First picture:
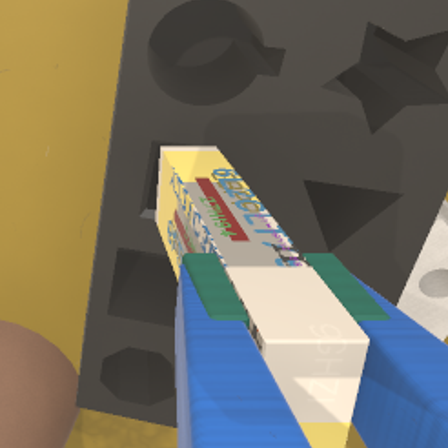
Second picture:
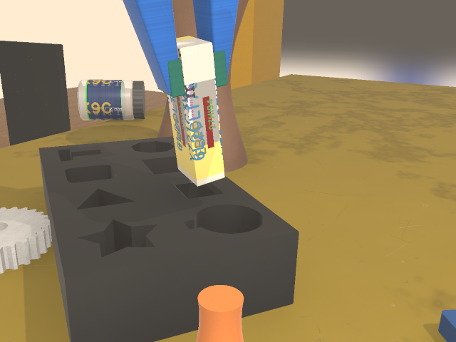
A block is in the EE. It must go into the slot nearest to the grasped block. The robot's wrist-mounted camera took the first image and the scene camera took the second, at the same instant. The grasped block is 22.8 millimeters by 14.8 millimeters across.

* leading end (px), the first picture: (184, 183)
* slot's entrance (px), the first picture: (178, 184)
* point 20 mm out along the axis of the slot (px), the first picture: (184, 227)
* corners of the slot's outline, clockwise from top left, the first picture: (157, 146), (212, 154), (197, 220), (146, 212)
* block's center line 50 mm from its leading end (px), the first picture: (262, 325)
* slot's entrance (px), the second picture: (196, 186)
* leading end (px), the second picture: (200, 173)
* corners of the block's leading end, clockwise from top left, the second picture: (178, 169), (203, 161), (224, 177), (197, 187)
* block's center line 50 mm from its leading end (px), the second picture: (189, 75)
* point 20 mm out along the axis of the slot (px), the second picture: (196, 149)
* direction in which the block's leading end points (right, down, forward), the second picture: [0.08, 0.89, 0.45]
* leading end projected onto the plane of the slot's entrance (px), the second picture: (200, 191)
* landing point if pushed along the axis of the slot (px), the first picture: (181, 165)
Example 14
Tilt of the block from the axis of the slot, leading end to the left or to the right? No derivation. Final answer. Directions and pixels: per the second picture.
right
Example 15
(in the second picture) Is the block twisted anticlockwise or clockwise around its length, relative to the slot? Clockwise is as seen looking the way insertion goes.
anticlockwise
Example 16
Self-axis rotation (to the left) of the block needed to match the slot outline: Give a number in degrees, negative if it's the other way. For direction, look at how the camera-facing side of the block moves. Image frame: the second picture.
5
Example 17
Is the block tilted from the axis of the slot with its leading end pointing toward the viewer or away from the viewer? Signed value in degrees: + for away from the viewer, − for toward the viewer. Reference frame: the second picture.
8
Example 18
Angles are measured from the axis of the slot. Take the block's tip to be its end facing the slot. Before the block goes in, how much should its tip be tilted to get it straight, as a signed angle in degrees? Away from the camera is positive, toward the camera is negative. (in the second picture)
-8°
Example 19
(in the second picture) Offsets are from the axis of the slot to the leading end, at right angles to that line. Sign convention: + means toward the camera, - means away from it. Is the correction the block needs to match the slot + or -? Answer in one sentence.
The correction is -.
